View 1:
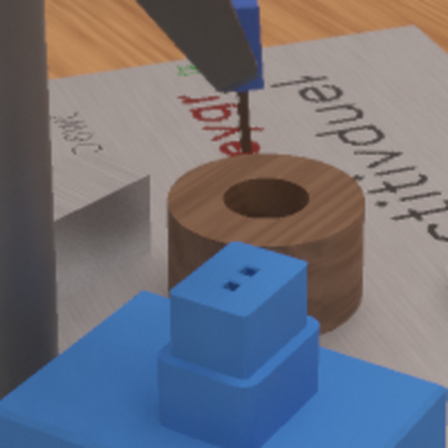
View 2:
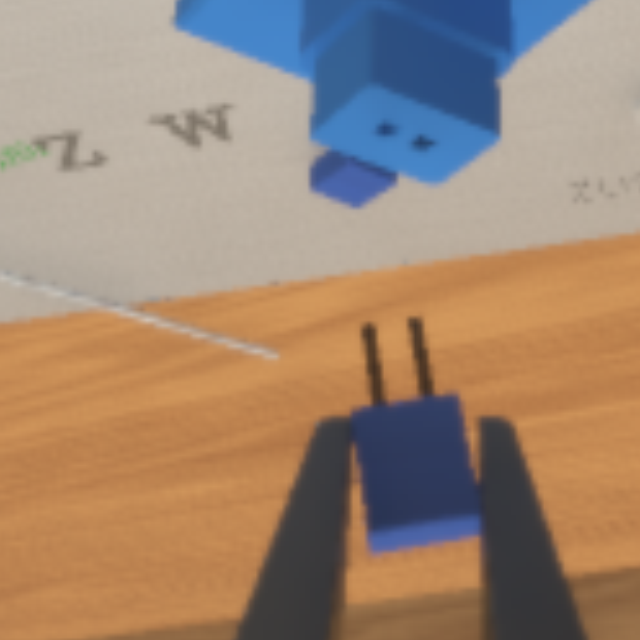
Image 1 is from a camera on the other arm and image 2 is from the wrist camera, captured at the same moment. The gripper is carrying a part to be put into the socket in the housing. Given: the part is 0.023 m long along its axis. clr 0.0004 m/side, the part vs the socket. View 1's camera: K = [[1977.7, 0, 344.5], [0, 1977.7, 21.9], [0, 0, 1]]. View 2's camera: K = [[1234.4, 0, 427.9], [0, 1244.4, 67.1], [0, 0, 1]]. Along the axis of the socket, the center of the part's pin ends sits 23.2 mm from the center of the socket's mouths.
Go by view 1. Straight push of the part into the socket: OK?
Not yet. Tilt the part's tail end 3 degrees to the right and 9 degrees nearer to the camera, pivoting on its tip. Turn it 35 degrees clockwise, as seen from its tail end. Move the part 0.9 mm to the left and 1.3 mm further from the camera. Then slide it straight in.
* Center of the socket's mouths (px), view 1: [239, 277]
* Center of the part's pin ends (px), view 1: [245, 146]
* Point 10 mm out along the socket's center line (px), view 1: [239, 220]
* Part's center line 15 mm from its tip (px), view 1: [239, 49]
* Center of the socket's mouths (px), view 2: [405, 138]
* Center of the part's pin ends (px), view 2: [391, 323]
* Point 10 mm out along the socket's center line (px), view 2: [404, 212]
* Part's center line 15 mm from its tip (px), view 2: [412, 457]
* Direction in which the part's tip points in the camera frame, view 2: [-0.16, -0.76, 0.62]
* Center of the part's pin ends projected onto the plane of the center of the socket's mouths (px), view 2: [394, 142]
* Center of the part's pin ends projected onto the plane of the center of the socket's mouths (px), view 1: [245, 281]
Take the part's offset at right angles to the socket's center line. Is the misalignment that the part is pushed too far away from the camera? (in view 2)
Yes
